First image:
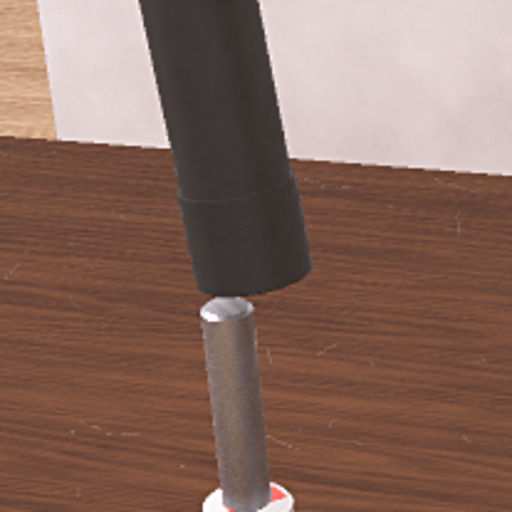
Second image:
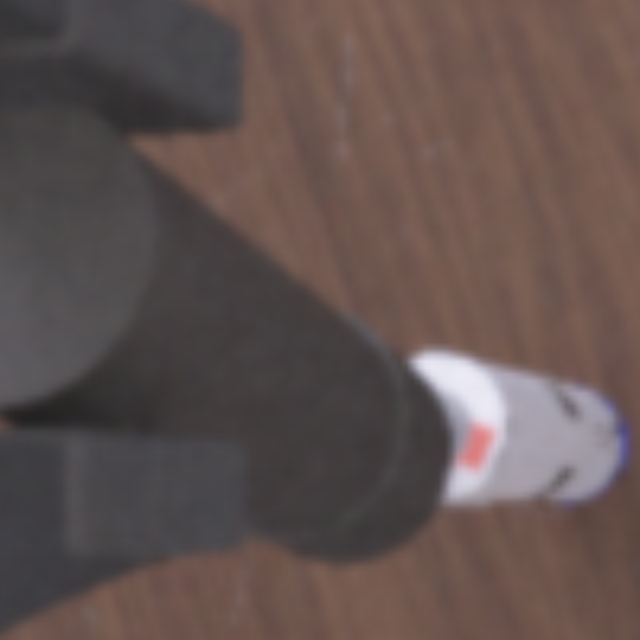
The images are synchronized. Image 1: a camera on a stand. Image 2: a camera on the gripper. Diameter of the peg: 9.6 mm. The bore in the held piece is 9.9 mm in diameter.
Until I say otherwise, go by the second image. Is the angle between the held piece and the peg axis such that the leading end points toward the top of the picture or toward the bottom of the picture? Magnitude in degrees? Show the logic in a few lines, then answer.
Leading end at (346, 455)
50 mm back along its center line: (156, 339)
If it were straight, that would be at (142, 442)
The difference has a component of 103.8 px toward the top of the picture
At about 13.63 px/mm, that's 103.8 / 13.63 = 7.6 mm
Its rear end leans asin(7.6 / 50) = 9° that way, so its leading end points toward the bottom of the picture
Final answer: down, 9 degrees
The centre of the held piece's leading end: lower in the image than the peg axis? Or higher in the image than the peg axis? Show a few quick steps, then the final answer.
Leading end at (346, 455), peg at (325, 414)
Gap along the axis ≈ 5.4 mm
Pushed straight on, it lands at (363, 456)
Its miss has a component of 37.7 px toward the bottom of the picture
Scale that way ≈ 10.17 px/mm
Offset = 37.7 / 10.17 = 3.7 mm
Final answer: lower
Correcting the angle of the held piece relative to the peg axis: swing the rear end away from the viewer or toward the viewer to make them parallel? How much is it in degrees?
0 degrees
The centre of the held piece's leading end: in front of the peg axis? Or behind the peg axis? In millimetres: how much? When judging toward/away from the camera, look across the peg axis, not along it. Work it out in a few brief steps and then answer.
The second image: leading end at (346, 455), peg at (325, 414)
The first image: leading end at (255, 276), peg at (226, 306)
Let g be the gap along the axis, d the offset away from the second image's camera, and s the offset downward in the second image
s ≈ 3.7 mm
In the second image it looks -2.5 mm out along the axis: 0.31 g + 0.95 d - 0.03 s = -2.5
In the first image it looks 4.8 mm out along the axis: 0.9 g - 0.28 d - 0.33 s = 4.8
Solving: g = 5.4 mm, d = -4.3 mm
Final answer: in front, 4.3 mm
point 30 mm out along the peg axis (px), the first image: (209, 151)
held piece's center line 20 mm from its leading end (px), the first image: (233, 170)
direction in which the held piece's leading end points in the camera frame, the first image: [0.16, 0.89, 0.42]
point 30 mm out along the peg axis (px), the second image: (216, 401)
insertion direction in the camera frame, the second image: [0.37, 0.02, 0.93]
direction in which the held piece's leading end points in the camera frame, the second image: [0.35, 0.17, 0.92]
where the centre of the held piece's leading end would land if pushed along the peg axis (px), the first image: (257, 303)
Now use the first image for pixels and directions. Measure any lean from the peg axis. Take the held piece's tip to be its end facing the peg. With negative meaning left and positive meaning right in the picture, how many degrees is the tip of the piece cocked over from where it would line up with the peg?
6°
